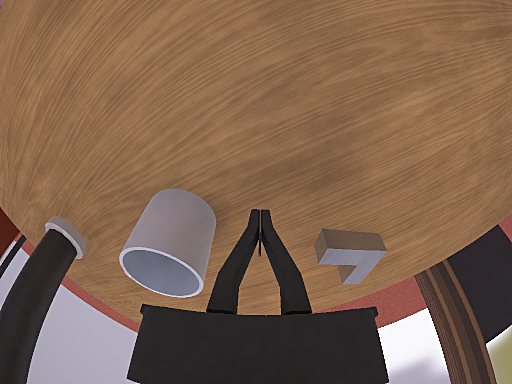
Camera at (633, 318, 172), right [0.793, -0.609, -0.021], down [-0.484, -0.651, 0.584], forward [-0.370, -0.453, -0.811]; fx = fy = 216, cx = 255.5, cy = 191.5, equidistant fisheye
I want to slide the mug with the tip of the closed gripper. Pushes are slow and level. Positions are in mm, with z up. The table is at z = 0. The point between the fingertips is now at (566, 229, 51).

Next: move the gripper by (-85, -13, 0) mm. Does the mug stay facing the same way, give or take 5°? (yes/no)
no

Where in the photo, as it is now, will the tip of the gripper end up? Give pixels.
(199, 261)

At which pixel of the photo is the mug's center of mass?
(169, 240)

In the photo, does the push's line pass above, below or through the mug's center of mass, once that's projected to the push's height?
Below it

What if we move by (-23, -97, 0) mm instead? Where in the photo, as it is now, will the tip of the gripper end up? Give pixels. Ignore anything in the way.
(296, 279)
